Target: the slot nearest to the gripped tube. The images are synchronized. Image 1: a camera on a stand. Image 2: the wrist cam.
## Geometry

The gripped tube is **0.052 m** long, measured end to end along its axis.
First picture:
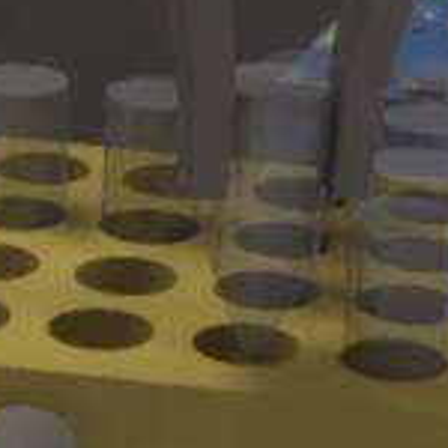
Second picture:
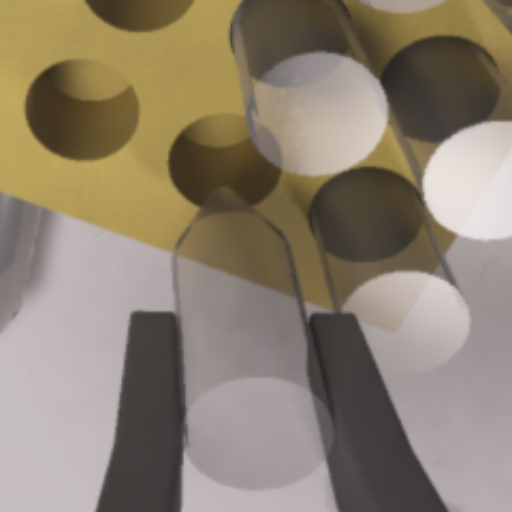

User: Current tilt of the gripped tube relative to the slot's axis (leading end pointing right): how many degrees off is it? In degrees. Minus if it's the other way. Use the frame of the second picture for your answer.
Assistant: -1
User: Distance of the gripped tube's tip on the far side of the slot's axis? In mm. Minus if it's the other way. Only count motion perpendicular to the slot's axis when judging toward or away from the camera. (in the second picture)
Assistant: 5.8
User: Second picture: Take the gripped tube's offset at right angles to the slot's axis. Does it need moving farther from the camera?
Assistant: No.
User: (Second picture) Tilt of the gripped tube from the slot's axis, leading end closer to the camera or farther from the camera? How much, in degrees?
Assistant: closer, 2°
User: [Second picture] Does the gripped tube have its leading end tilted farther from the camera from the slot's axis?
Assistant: no
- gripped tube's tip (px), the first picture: (252, 347)
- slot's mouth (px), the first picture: (246, 344)
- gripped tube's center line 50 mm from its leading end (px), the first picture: (276, 91)
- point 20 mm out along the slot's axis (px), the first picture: (252, 243)
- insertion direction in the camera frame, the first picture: [-0.04, 0.93, 0.37]
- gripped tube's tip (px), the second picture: (222, 198)
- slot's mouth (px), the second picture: (225, 163)
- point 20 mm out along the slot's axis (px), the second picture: (233, 230)
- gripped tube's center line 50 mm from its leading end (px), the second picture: (255, 424)
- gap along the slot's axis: 1.9 mm
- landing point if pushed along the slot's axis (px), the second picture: (222, 192)
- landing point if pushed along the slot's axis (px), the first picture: (252, 357)
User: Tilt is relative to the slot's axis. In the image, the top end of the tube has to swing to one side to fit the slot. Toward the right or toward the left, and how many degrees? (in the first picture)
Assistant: Toward the left, 2°
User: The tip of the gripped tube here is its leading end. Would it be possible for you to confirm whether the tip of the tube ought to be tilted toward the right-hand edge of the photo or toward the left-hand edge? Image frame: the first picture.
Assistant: It ought to be tilted toward the right-hand edge.
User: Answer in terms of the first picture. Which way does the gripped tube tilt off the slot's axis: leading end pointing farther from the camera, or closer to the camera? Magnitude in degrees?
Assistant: farther, 1°
